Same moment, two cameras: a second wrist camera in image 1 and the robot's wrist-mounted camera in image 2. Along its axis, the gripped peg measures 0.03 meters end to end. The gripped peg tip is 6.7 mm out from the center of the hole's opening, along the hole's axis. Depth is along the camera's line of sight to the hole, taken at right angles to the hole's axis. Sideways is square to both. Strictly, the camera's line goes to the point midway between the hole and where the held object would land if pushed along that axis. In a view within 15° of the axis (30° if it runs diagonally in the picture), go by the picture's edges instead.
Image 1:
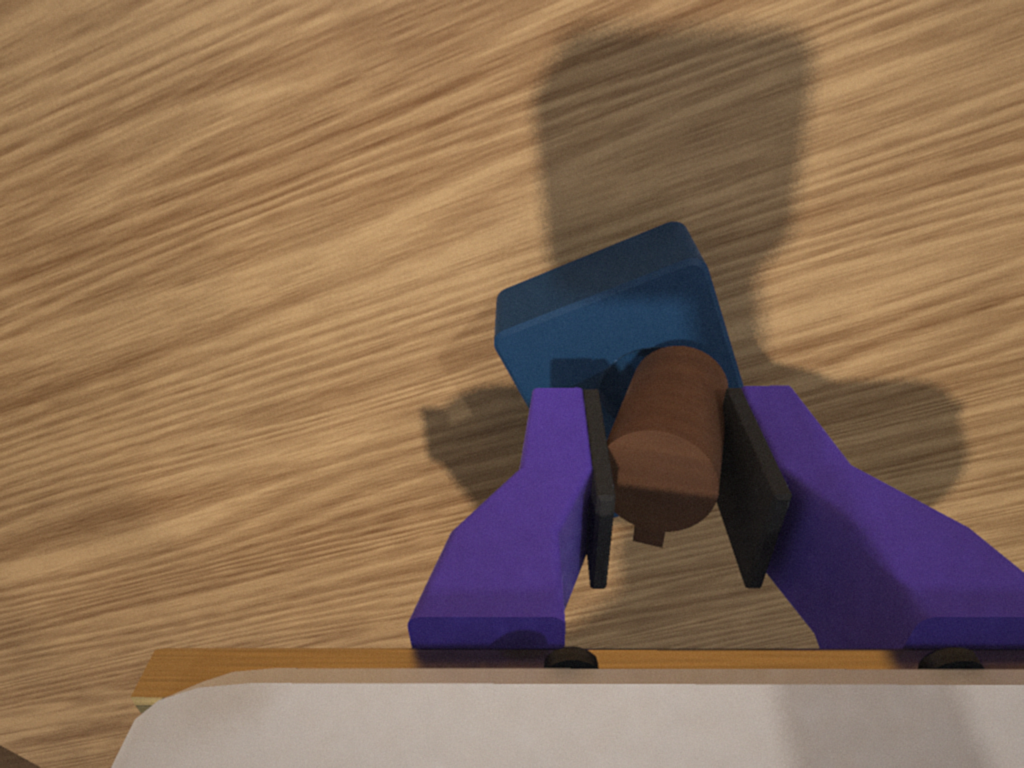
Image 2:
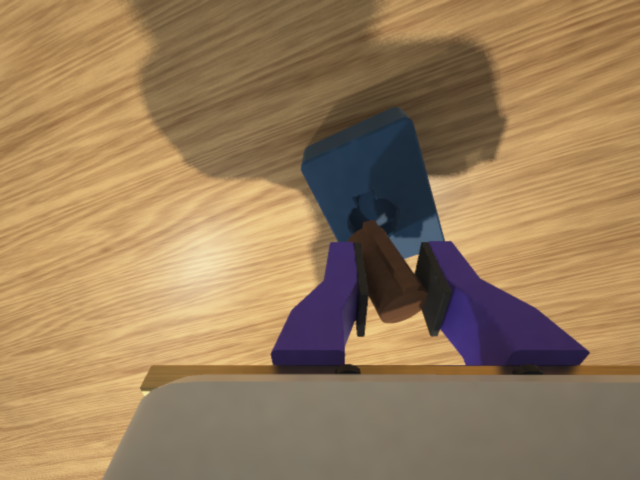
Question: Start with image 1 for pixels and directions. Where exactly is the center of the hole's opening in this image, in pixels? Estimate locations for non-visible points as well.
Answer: (649, 391)
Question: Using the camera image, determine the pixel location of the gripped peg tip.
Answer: (679, 389)
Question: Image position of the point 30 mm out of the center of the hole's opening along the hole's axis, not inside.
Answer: (681, 509)
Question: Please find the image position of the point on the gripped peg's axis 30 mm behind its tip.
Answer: (655, 482)
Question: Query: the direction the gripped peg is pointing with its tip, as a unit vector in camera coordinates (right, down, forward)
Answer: [0.33, -0.43, 0.84]
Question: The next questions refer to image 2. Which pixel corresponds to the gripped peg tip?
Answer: (365, 242)
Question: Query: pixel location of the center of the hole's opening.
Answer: (373, 220)
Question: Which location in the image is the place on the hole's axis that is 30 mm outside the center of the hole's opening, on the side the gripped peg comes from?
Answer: (386, 272)
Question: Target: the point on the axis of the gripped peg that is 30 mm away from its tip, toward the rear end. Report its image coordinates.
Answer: (404, 307)
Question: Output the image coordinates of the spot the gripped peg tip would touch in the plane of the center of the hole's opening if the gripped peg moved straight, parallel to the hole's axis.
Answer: (363, 233)
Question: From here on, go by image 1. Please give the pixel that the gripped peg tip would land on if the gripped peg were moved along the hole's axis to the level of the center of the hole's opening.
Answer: (671, 367)
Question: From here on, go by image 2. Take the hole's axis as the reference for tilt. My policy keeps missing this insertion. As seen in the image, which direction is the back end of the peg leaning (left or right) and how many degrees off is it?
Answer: Right, 15.8 degrees
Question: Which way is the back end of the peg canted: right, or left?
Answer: It's canted right.
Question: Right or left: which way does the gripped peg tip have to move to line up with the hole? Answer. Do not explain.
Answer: Right
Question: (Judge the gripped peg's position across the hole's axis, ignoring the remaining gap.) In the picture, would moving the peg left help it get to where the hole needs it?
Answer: No
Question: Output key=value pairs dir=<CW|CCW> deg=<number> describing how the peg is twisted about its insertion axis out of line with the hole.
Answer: dir=CW deg=23.3
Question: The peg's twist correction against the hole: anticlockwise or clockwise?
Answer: The twist correction is anticlockwise.
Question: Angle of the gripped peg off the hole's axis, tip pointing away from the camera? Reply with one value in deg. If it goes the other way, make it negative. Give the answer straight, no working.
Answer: -14.3
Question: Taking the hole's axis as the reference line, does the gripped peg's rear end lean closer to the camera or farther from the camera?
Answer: Farther
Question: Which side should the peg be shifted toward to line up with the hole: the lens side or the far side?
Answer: the lens side
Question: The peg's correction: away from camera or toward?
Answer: Toward the camera.
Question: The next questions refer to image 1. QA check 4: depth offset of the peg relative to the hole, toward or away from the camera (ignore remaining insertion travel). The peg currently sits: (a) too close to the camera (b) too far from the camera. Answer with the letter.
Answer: a
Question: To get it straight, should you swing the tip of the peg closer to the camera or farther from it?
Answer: closer
